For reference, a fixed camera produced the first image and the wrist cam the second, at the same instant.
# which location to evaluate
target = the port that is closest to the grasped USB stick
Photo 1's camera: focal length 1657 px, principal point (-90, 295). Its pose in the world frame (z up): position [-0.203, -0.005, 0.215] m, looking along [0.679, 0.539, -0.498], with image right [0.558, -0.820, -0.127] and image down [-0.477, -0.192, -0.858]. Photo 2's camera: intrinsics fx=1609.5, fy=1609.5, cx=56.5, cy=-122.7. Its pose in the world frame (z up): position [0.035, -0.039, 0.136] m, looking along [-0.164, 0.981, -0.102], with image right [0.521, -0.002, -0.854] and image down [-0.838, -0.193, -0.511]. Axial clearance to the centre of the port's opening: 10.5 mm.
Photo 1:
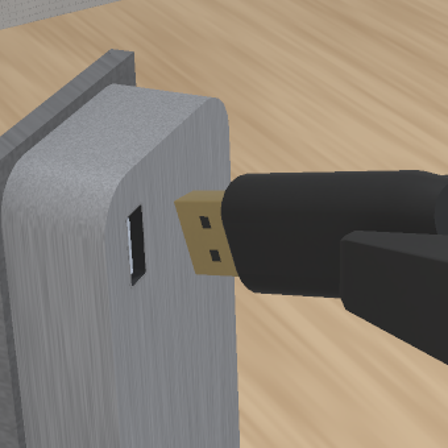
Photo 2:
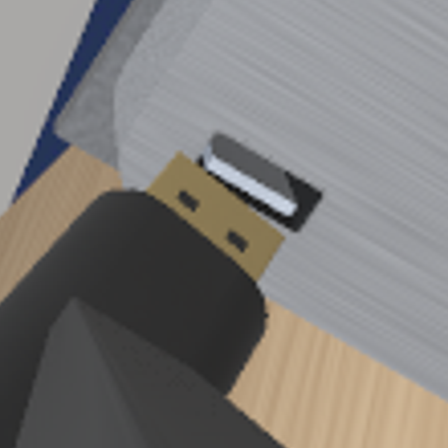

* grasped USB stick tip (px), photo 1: (194, 232)
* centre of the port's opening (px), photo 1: (136, 245)
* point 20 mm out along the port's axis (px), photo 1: (256, 269)
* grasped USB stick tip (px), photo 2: (219, 208)
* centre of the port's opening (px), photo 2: (257, 182)
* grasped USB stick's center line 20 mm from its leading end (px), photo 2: (138, 320)
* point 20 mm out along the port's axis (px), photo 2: (287, 272)
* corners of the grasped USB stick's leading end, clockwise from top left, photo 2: (179, 148), (287, 236), (259, 269), (153, 182)
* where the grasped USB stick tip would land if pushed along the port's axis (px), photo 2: (208, 165)
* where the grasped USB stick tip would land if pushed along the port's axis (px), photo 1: (131, 220)
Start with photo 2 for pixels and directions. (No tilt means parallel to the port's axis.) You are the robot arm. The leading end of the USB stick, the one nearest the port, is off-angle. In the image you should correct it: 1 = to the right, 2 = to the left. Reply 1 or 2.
2
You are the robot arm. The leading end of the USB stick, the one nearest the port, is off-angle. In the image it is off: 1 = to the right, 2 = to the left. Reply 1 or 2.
1
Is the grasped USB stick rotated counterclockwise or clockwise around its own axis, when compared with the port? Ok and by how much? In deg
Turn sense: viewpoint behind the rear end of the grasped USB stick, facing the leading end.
clockwise, 2 deg
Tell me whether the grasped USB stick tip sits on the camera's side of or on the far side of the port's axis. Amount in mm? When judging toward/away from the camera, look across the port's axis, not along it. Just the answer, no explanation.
camera's side, 3.0 mm
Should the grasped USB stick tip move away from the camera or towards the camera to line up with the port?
away
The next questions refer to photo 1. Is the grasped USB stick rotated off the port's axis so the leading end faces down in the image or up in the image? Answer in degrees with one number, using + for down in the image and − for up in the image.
6
